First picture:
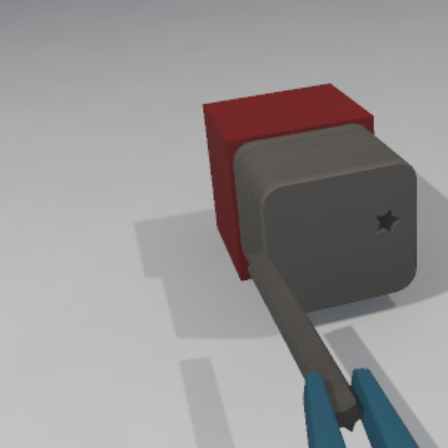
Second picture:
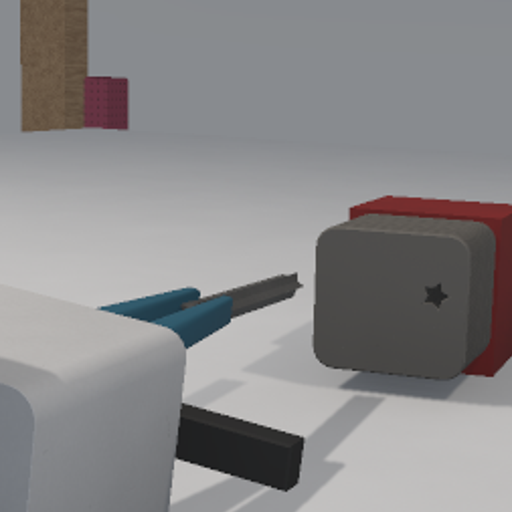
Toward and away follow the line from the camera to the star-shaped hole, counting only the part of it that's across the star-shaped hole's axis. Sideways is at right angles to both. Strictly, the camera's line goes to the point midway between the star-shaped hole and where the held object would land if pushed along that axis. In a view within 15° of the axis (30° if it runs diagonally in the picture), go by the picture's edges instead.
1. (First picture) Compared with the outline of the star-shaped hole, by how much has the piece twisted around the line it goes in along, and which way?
Clockwise, 7°.

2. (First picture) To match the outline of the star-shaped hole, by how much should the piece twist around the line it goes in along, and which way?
Anticlockwise, 7°.

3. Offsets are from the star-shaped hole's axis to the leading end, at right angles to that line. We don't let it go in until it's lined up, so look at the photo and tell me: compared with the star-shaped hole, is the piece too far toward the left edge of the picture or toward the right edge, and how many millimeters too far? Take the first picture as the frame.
Toward the left edge, 35.5 mm

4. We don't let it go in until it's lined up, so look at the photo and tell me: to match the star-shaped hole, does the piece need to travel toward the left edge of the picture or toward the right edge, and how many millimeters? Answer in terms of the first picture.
Toward the right edge, 35.5 mm

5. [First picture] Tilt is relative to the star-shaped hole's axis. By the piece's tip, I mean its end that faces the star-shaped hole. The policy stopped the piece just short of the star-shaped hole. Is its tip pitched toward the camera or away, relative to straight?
Its tip is pitched away from the camera.

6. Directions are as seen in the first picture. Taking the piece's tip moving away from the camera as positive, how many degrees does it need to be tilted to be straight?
-2°
